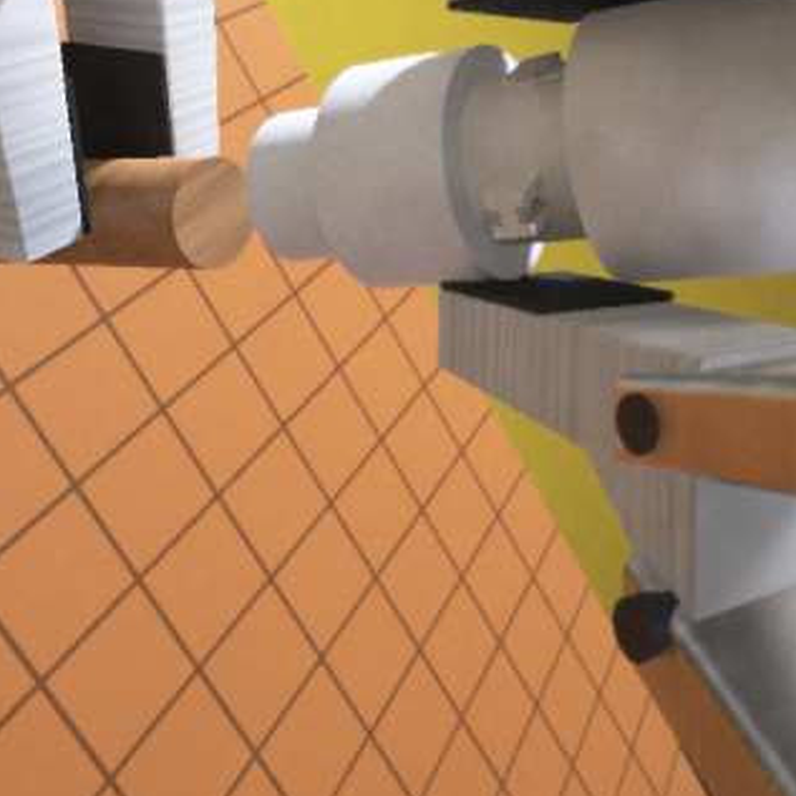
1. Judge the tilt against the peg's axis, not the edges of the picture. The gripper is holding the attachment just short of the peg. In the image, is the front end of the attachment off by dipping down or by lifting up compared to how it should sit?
down
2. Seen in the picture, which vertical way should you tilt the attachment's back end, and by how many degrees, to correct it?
Down, 6°
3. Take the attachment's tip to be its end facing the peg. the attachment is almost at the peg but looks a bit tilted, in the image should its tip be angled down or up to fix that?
its tip should be angled up.
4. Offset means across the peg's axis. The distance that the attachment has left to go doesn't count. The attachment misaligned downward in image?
No
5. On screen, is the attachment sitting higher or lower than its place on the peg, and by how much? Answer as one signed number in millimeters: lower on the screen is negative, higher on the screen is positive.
+3.1 mm
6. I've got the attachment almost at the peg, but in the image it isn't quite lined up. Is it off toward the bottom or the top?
top
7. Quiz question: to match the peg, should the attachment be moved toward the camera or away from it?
Toward it
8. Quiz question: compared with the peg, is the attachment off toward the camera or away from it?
Away from it
